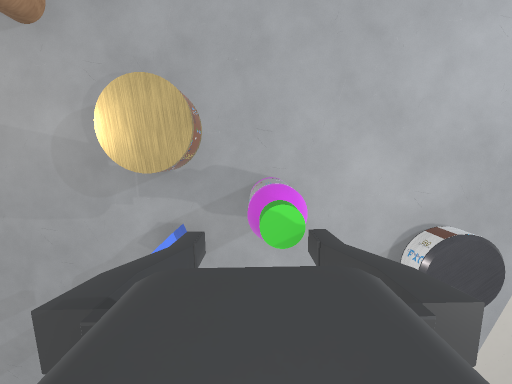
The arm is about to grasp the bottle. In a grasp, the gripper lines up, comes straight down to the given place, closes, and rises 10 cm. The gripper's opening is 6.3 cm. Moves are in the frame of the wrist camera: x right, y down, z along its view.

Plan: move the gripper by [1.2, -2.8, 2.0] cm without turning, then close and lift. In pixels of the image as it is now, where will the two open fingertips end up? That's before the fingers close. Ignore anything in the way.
[229, 196] and [318, 194]

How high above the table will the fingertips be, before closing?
7.9 cm

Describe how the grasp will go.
It slips out of the fingers as they lift.
